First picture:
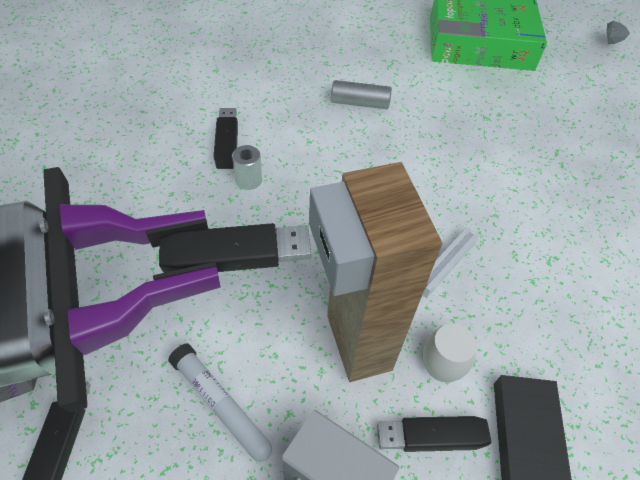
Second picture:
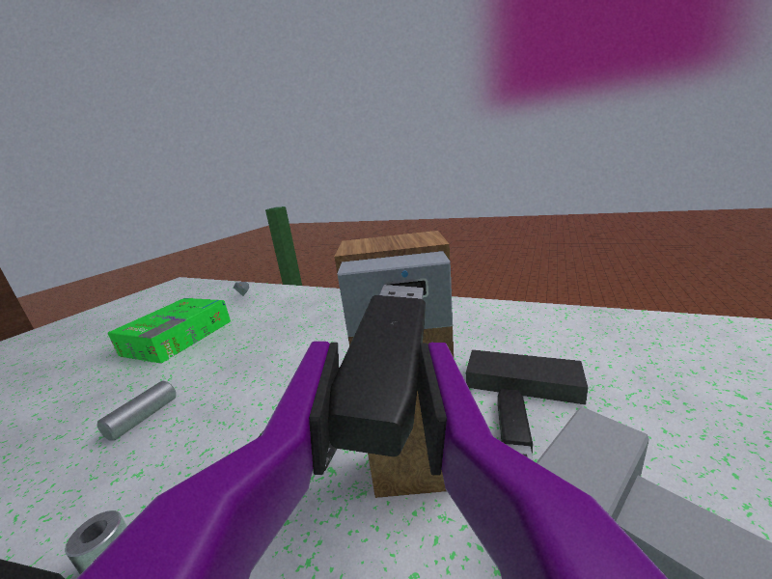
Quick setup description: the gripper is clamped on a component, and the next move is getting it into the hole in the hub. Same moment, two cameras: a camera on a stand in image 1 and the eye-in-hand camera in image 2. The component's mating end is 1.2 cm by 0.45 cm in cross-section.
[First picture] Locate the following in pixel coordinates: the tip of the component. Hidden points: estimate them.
(309, 241)
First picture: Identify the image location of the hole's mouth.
(324, 243)
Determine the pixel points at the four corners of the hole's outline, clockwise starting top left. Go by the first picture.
(319, 226), (329, 253), (328, 261), (319, 234)
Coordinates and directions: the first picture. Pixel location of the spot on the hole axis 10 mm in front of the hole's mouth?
(298, 249)
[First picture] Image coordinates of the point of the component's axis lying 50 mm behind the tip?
(171, 254)
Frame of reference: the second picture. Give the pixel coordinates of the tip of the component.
(403, 292)
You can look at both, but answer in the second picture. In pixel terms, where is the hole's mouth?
(406, 289)
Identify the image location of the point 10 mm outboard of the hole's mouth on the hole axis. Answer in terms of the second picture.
(408, 302)
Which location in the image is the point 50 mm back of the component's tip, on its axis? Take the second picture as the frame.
(368, 419)
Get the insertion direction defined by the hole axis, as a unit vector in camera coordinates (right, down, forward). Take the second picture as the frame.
[-0.01, -0.36, 0.93]
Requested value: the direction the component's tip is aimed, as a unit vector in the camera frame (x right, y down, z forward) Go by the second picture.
[0.16, -0.41, 0.90]
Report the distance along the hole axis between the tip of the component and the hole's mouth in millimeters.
5.2 mm
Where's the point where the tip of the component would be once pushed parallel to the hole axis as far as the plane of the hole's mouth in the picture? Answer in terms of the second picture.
(402, 286)
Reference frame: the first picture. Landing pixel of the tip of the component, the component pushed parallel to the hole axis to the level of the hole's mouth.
(323, 239)
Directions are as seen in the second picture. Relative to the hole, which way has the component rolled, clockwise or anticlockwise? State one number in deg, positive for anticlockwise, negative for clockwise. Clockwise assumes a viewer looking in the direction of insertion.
-7
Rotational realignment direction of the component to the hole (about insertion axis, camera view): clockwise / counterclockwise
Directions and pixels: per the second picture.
counterclockwise
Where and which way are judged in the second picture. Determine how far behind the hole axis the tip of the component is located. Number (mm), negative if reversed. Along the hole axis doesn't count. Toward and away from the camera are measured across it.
-1.3
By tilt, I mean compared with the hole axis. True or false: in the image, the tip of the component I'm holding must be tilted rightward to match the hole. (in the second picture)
False
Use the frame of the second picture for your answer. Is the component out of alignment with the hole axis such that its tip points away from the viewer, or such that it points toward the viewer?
Toward
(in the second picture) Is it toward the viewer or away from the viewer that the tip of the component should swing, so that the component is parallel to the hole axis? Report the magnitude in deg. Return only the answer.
Away, 2°
